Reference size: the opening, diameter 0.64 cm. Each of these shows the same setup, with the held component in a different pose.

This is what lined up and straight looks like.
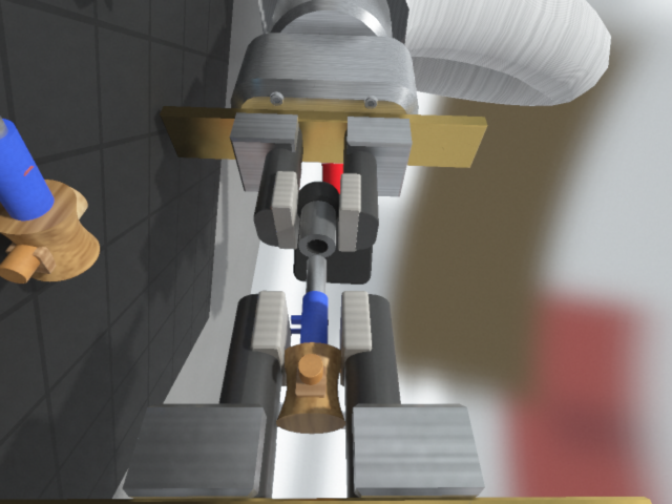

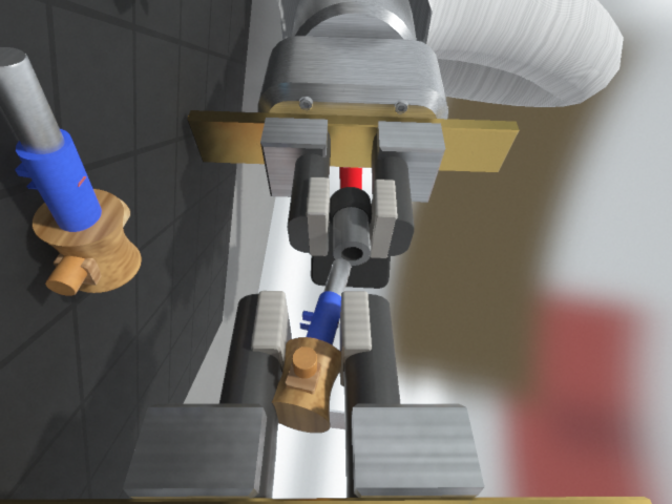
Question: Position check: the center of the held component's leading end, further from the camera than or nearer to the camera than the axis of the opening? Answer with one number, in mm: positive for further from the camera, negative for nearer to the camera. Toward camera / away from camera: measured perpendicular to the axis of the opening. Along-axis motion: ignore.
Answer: 0.9
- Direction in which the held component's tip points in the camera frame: [0.23, -0.70, 0.67]
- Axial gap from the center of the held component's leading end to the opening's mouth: 3.4 mm

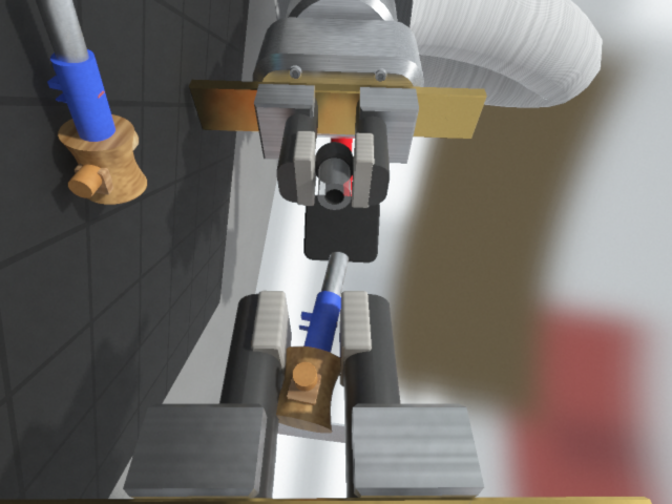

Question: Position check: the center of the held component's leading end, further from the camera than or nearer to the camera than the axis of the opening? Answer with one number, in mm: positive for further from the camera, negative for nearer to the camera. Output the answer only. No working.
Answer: 0.6
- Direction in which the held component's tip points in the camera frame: [0.20, -0.82, 0.53]
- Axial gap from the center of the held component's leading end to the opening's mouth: 26.9 mm

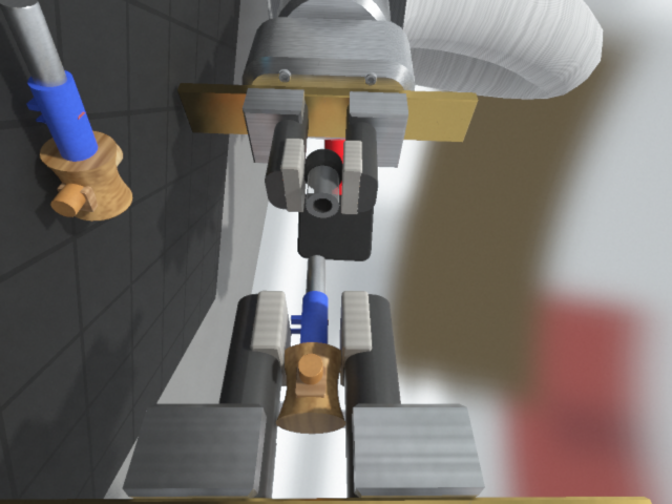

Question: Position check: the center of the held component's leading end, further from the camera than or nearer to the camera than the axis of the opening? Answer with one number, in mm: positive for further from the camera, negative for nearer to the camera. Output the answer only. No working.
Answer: 0.1
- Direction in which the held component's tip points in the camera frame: [-0.01, -0.76, 0.65]
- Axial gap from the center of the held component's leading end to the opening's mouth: 24.4 mm

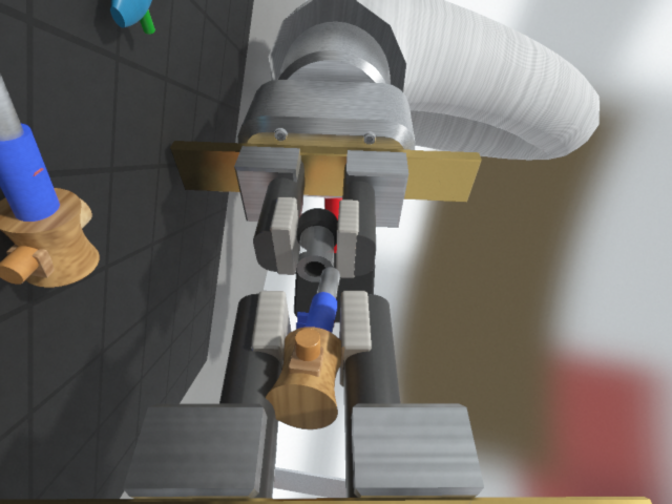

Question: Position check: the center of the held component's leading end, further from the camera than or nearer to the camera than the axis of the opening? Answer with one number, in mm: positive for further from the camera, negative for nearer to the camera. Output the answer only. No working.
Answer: 0.1
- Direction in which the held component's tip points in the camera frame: [0.12, -0.55, 0.82]
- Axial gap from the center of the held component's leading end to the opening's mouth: 1.7 mm

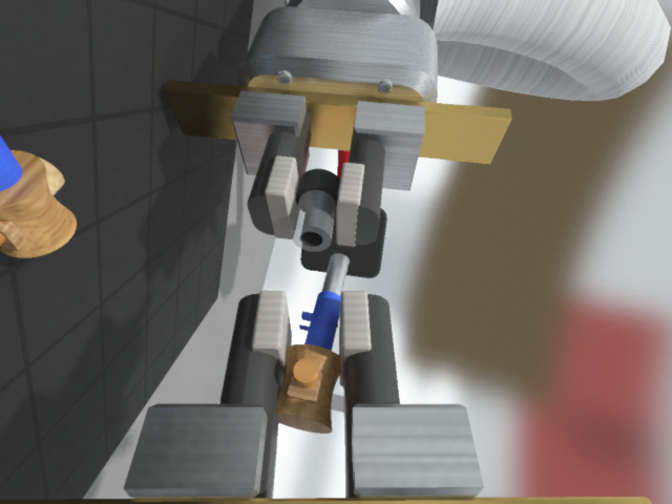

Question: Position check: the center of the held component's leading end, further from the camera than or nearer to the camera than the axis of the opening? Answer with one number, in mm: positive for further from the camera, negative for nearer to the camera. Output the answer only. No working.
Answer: 4.3
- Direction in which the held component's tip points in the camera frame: [0.21, -0.79, 0.57]
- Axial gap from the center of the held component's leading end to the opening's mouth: 2.4 mm

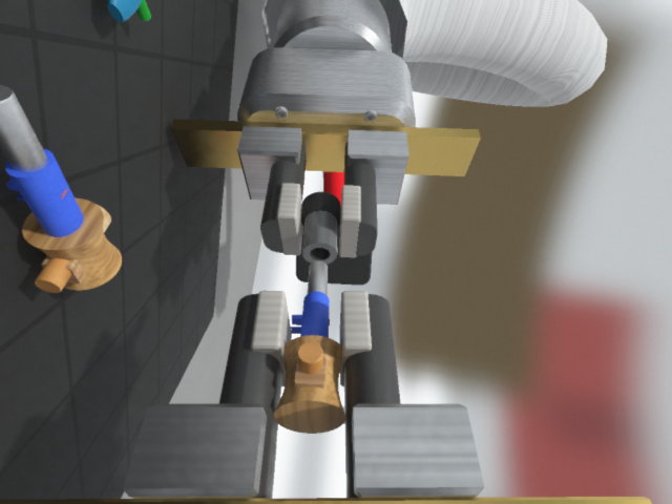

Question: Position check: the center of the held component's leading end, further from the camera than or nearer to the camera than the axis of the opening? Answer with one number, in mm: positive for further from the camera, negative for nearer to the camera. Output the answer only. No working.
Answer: -5.4
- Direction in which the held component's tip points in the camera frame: [0.01, -0.67, 0.75]
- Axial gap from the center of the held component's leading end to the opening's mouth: 9.5 mm

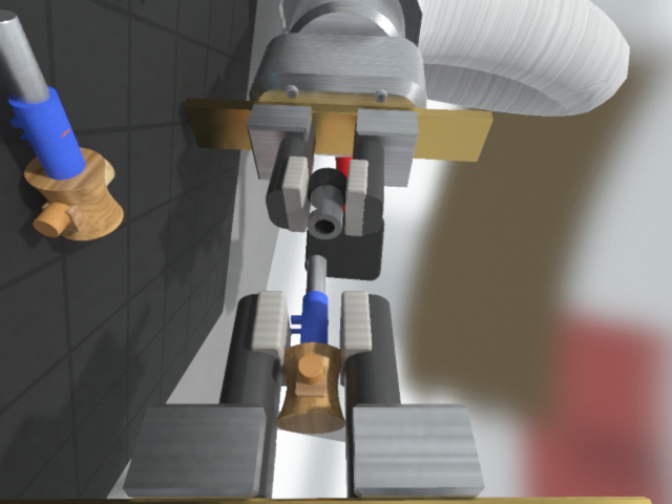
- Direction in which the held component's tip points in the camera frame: [-0.01, -0.76, 0.65]
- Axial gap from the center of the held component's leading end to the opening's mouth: 14.6 mm
